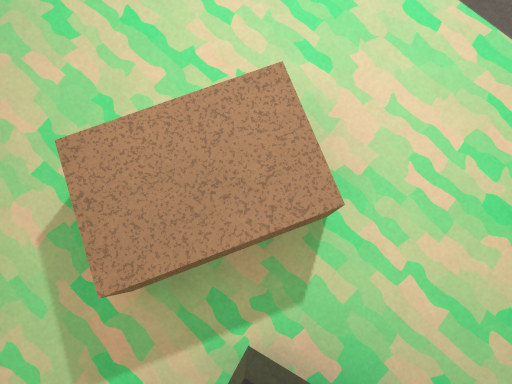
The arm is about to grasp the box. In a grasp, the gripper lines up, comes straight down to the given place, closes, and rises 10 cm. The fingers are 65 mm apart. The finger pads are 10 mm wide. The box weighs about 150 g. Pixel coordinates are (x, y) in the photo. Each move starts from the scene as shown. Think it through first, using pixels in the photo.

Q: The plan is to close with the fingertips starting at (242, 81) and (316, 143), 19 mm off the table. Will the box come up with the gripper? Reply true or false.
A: Way in: clear.
The fingers overlap it by 31 mm from their tips.
They meet a corner or a slope.
That's too steep for friction to hold.
Answer: false

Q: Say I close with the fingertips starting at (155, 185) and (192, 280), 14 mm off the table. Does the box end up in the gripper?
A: Way in: a finger hits the box at (144, 167).
Answer: No.
